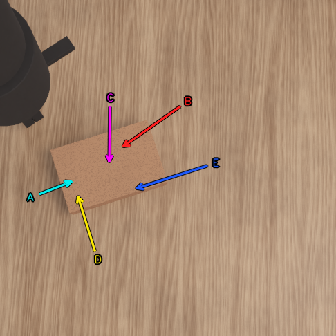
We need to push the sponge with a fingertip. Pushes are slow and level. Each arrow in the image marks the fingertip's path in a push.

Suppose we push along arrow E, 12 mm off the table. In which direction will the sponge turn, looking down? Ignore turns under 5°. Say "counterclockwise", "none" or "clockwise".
clockwise
